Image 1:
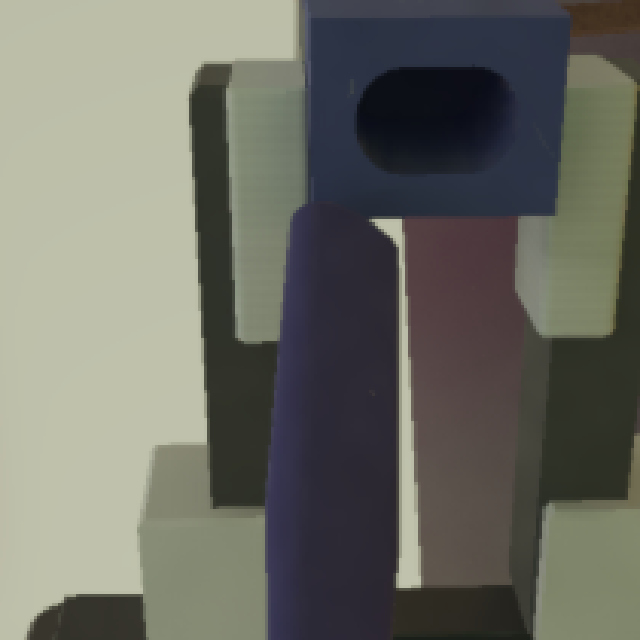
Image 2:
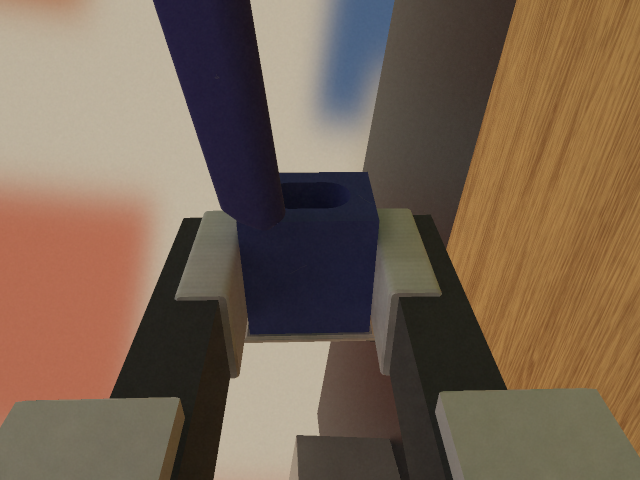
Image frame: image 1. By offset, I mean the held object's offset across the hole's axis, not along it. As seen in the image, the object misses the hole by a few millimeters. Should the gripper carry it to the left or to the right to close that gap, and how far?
To the right, 12 mm
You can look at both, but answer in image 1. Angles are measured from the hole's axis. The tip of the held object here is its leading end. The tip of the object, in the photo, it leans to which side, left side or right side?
right
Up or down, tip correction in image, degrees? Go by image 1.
Down 16°
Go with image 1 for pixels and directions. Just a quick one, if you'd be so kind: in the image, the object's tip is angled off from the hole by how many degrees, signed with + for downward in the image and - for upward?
-16°
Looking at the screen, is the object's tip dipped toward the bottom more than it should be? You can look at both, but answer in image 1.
No
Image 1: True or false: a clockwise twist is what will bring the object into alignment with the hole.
False
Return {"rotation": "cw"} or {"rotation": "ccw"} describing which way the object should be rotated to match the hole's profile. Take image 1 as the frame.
{"rotation": "ccw"}
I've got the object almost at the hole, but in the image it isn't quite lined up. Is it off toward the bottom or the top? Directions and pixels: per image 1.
bottom
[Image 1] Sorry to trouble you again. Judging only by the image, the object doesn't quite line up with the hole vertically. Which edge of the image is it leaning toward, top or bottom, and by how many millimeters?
Bottom, 12 mm
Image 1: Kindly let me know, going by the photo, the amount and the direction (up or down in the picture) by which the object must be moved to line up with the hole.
Up, 12 mm
